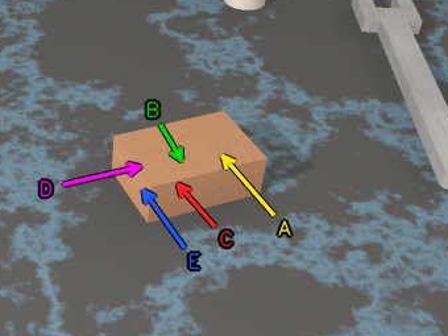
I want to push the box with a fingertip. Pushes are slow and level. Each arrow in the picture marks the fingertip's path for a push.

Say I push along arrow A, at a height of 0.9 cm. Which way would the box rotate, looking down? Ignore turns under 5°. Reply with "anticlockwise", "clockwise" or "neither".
anticlockwise
